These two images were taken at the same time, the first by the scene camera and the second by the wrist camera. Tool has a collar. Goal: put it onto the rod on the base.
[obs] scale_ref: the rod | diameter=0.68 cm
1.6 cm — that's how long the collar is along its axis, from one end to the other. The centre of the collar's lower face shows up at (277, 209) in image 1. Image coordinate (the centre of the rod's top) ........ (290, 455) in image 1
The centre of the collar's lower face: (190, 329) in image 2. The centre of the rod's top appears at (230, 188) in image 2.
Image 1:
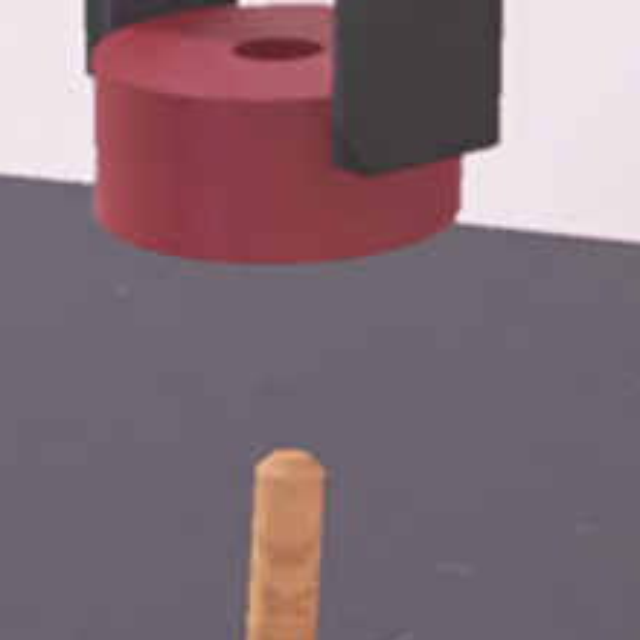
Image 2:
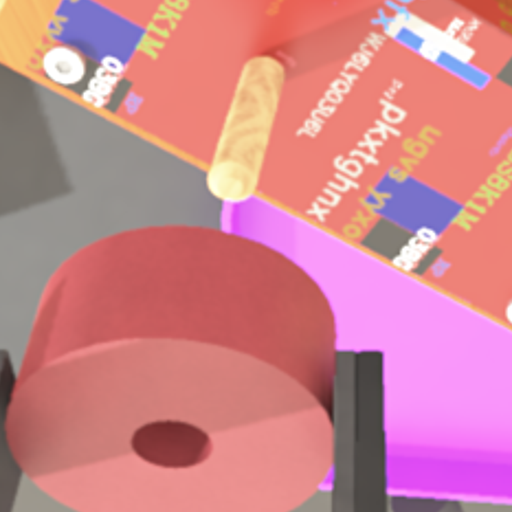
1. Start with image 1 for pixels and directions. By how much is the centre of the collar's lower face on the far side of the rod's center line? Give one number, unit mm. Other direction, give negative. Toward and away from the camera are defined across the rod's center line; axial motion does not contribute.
-1
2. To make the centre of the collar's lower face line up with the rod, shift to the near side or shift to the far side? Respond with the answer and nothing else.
Far side
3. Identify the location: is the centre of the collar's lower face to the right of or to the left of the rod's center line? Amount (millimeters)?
Left, 2 mm
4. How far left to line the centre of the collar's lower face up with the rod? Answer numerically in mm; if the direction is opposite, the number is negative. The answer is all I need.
-2
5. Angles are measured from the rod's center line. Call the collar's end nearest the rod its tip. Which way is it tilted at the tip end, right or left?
right
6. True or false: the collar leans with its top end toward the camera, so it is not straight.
True
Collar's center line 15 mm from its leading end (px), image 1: (277, 60)
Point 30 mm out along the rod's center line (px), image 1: (305, 159)
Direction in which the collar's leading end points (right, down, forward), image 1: [0.06, 0.91, 0.41]
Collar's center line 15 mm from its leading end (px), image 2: (173, 436)
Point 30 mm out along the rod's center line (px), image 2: (184, 341)
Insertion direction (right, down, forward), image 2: [0.08, -0.51, 0.86]
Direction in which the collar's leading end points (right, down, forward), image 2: [0.00, -0.60, 0.80]
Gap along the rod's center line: 25 mm
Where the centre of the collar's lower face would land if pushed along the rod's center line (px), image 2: (227, 203)
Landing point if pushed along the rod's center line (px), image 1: (265, 456)
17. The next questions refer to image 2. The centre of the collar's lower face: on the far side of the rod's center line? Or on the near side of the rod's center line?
Far side
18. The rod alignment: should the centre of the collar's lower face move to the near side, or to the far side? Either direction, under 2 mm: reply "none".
Near side
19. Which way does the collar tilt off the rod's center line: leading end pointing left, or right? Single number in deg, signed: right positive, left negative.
-6
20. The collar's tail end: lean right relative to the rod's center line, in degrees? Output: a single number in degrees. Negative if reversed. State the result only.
6
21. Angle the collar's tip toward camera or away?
away
